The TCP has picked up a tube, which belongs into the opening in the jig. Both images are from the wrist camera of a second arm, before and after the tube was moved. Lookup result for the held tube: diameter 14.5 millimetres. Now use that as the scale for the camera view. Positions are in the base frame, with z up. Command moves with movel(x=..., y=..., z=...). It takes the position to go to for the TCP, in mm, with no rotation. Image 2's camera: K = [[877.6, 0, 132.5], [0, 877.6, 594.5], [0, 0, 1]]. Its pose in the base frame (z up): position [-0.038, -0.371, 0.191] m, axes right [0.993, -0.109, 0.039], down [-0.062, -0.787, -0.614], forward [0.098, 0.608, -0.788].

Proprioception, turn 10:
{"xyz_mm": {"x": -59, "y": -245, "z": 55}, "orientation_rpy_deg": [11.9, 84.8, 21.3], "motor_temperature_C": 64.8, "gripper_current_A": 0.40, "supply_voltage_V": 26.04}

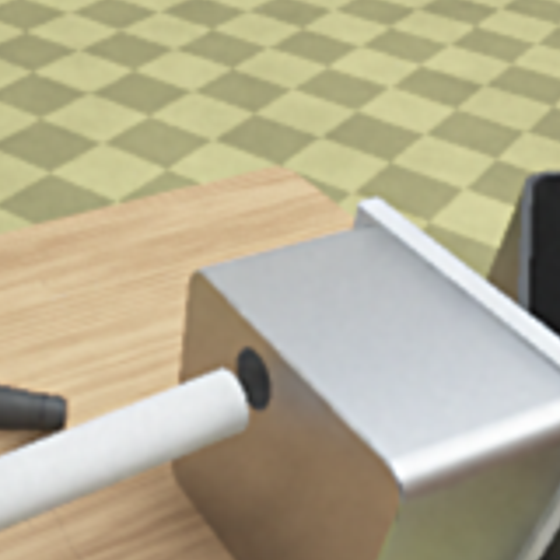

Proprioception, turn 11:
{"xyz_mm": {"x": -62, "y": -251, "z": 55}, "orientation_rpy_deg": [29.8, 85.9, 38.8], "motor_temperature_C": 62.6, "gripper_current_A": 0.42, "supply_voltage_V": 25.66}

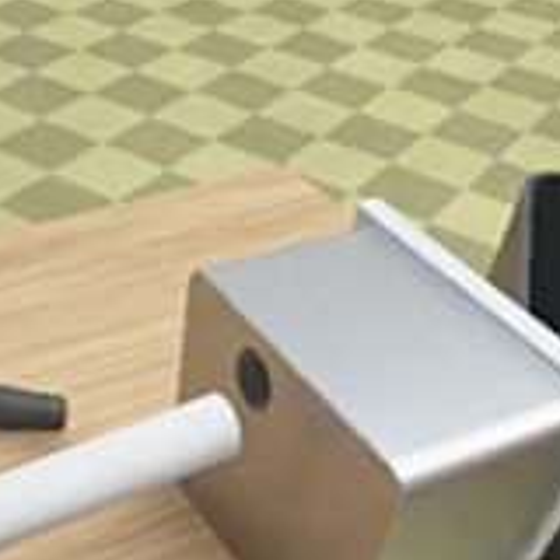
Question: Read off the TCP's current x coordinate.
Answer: -62 mm
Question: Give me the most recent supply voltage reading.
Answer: 25.66 V
